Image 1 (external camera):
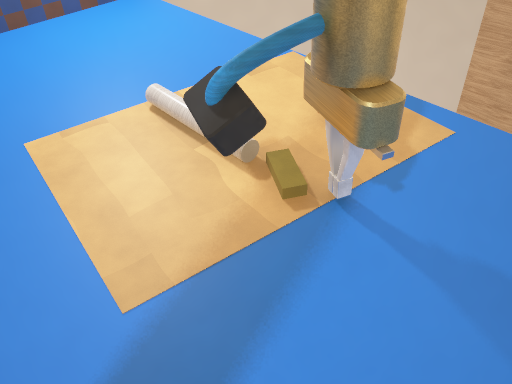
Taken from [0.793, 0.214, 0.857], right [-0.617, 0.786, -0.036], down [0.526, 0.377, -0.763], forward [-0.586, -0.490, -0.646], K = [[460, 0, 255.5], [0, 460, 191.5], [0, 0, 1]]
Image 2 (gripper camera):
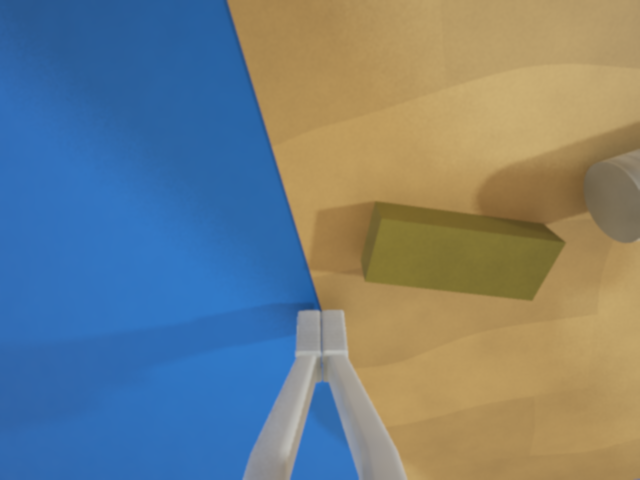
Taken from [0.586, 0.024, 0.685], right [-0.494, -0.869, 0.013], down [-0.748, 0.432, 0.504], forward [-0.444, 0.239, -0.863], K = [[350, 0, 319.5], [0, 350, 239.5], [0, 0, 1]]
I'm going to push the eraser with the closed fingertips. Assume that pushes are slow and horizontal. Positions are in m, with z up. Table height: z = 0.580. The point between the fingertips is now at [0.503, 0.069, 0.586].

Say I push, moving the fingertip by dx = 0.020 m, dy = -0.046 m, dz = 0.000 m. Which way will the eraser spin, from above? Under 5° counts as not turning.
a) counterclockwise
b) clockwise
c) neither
b

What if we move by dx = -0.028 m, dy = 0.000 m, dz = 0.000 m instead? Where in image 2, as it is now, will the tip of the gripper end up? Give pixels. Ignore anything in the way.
[354, 368]

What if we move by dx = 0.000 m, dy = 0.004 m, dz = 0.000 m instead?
[312, 328]

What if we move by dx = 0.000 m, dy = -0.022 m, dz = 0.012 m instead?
[377, 326]

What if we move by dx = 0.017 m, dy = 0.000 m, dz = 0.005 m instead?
[297, 304]
